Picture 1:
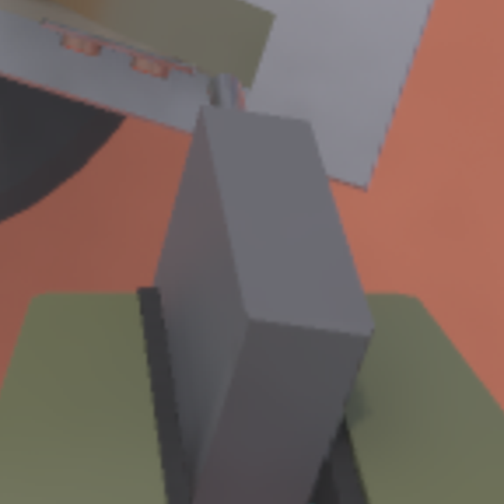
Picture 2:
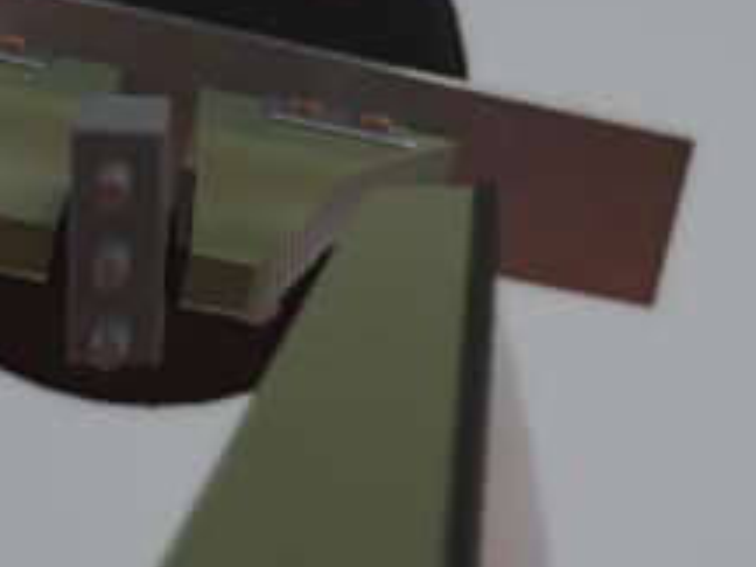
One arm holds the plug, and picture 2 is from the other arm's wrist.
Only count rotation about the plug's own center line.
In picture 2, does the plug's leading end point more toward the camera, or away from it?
Toward

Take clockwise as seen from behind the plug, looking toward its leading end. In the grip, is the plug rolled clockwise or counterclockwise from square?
Clockwise

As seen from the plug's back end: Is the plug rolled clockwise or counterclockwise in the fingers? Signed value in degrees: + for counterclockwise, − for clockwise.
-9.7

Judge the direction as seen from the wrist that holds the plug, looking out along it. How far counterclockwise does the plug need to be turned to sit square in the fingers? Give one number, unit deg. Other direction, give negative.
9.7
